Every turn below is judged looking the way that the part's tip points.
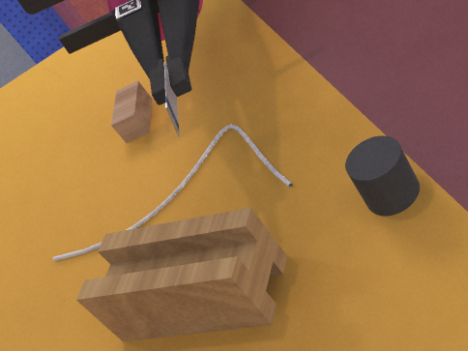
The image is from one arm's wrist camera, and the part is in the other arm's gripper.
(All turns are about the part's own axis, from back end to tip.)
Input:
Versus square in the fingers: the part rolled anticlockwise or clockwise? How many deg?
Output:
Anticlockwise, 8 deg
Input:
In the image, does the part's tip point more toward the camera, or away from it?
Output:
Toward
